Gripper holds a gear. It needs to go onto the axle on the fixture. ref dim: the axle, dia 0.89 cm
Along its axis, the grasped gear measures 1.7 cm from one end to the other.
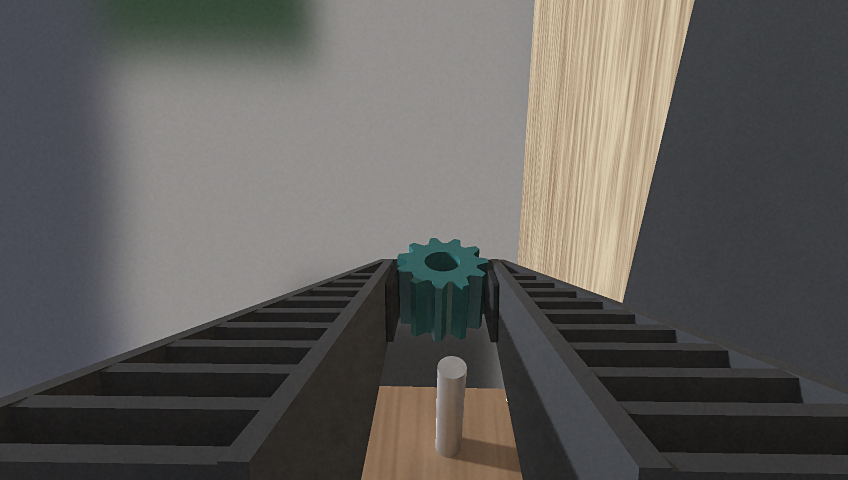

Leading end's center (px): (440, 312)
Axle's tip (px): (452, 367)
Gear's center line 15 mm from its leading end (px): (442, 267)
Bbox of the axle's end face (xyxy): [437, 356, 466, 378]
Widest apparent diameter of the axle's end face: 29 px
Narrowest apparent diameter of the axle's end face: 23 px
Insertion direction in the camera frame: [0.00, 0.81, 0.59]
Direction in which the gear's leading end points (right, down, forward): [-0.01, 0.85, 0.52]
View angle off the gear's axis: 51°
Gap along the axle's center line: 25.4 mm
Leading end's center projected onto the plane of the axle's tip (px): (439, 374)

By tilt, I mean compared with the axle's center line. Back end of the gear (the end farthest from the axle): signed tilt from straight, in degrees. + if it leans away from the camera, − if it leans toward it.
5°

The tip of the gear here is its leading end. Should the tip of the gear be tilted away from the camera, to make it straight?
Yes

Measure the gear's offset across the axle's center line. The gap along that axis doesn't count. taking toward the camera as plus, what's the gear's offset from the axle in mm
+3.1 mm

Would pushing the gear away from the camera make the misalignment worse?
No

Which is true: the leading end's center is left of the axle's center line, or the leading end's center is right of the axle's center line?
Left
